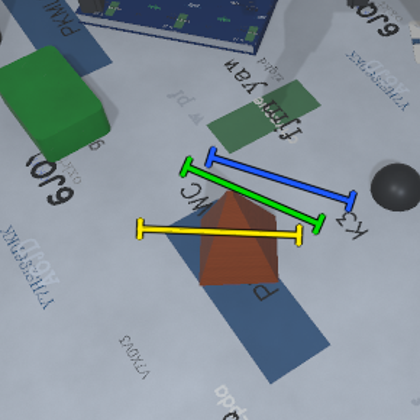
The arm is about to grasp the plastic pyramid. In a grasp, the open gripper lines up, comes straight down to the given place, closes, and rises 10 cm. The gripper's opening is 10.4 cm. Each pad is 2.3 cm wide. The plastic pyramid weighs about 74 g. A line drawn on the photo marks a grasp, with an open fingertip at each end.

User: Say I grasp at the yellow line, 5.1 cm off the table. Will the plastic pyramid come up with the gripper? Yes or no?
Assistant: Yes
